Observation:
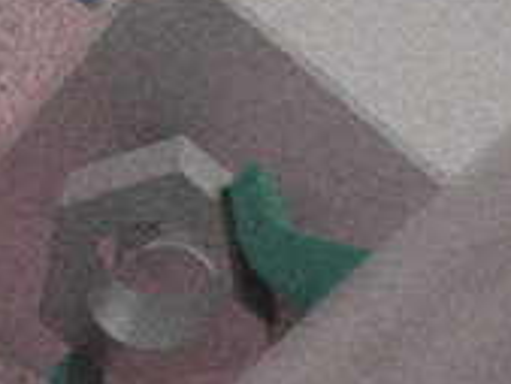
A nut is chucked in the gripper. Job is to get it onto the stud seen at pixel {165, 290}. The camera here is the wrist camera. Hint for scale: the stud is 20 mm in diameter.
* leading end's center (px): (161, 240)
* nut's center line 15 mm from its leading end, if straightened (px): (162, 287)
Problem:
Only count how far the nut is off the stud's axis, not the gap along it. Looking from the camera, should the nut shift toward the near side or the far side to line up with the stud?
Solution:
Far side
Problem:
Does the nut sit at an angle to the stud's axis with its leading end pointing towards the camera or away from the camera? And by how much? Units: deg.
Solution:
away, 4°
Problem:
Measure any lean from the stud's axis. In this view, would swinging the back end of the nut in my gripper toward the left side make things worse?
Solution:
Yes
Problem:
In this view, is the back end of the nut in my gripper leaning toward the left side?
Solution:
Yes
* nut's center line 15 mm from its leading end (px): (155, 281)
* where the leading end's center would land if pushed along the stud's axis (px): (160, 212)
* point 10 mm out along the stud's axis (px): (166, 320)
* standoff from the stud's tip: 0.0106 m
